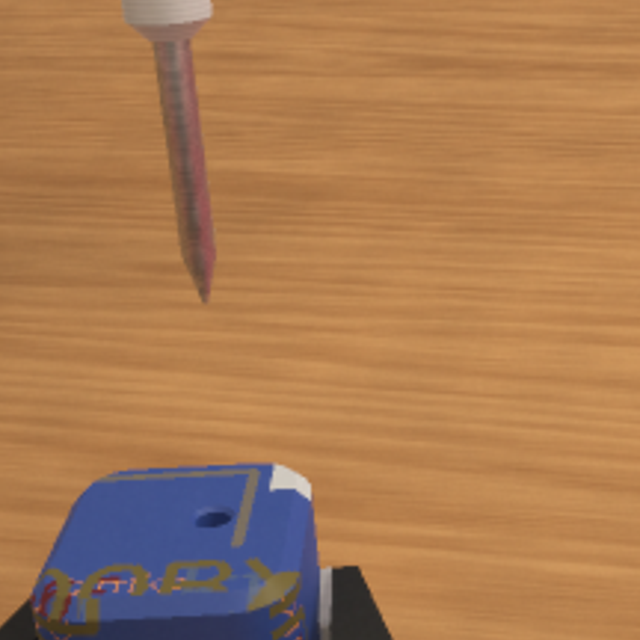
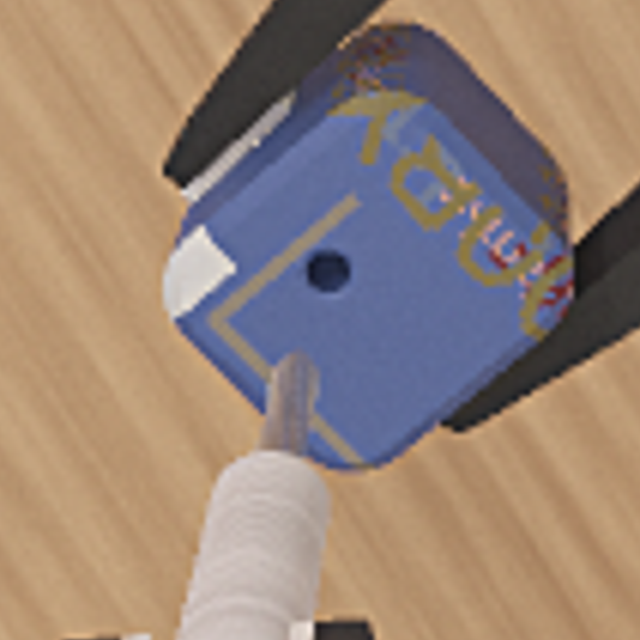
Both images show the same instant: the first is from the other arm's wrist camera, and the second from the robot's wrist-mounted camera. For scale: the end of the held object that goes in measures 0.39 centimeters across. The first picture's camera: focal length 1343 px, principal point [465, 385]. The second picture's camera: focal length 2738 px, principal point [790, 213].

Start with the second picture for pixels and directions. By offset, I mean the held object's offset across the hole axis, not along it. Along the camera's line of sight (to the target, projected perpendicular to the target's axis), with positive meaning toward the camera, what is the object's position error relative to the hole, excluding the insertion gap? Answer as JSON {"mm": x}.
{"mm": 3}

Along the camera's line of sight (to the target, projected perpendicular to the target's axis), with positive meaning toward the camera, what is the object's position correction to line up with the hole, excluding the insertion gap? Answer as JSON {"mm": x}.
{"mm": -3}

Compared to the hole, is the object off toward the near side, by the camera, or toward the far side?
Toward the near side, 3 mm.

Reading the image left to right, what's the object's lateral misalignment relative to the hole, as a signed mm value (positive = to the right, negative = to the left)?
-1 mm

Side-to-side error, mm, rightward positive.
-1 mm
